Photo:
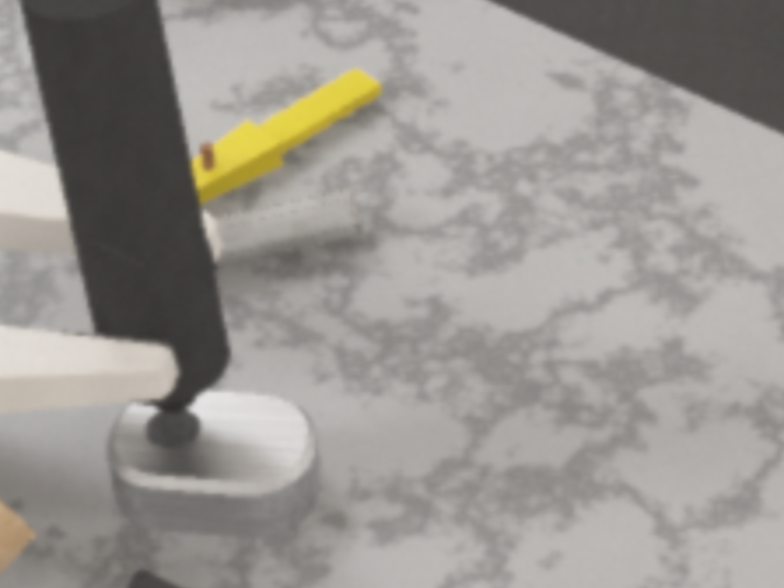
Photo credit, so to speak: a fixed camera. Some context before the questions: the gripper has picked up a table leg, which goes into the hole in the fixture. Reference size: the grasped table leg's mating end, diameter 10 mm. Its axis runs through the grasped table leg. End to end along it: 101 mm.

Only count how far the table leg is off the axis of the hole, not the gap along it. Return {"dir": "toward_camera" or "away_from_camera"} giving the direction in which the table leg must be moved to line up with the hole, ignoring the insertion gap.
{"dir": "toward_camera"}
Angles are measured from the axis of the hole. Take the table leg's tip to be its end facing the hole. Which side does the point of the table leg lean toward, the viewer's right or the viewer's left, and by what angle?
The viewer's right, 2.8°
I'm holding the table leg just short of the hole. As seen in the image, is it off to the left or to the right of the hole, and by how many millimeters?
To the right, 1.2 mm
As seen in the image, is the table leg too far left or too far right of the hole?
Too far right
